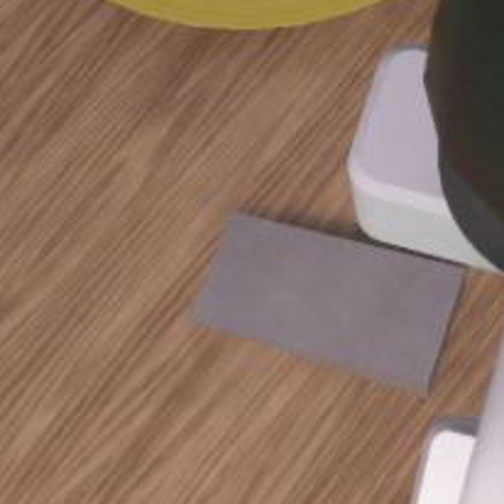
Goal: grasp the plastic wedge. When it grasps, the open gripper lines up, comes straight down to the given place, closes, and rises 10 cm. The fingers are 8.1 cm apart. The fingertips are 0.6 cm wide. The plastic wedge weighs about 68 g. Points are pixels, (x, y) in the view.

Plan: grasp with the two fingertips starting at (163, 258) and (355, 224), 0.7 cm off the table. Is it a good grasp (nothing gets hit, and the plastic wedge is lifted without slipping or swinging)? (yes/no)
no
